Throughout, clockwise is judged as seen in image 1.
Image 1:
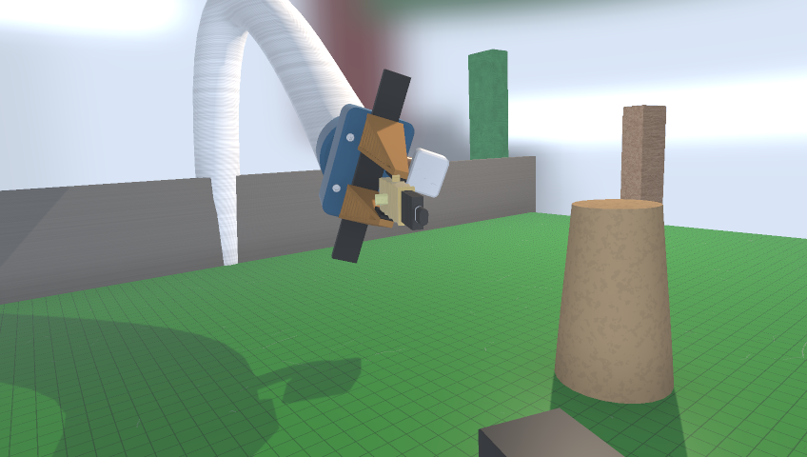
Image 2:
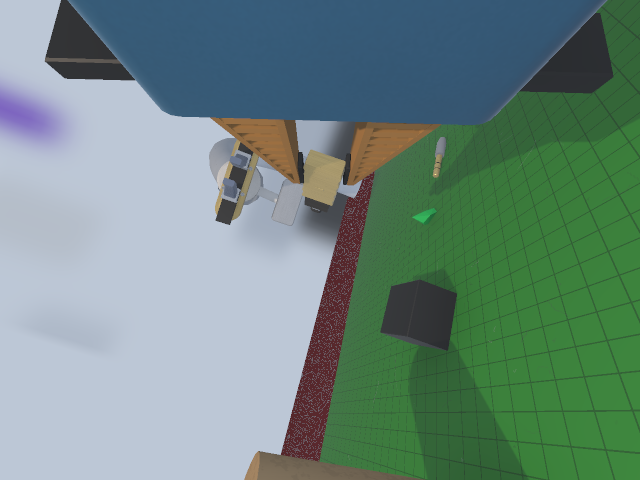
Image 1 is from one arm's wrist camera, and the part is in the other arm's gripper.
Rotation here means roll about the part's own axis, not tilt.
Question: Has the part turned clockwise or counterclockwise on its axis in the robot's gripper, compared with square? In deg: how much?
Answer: Counterclockwise, 17°
